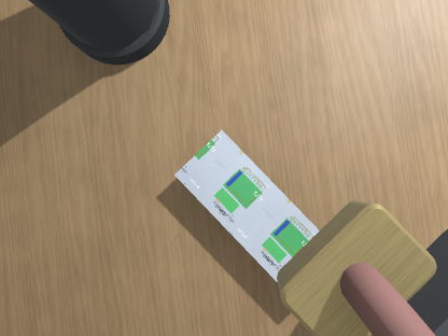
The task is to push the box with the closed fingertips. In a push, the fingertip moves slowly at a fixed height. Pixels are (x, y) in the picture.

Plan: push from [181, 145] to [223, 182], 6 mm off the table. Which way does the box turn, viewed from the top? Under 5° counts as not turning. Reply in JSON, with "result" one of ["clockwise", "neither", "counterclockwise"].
{"result": "neither"}
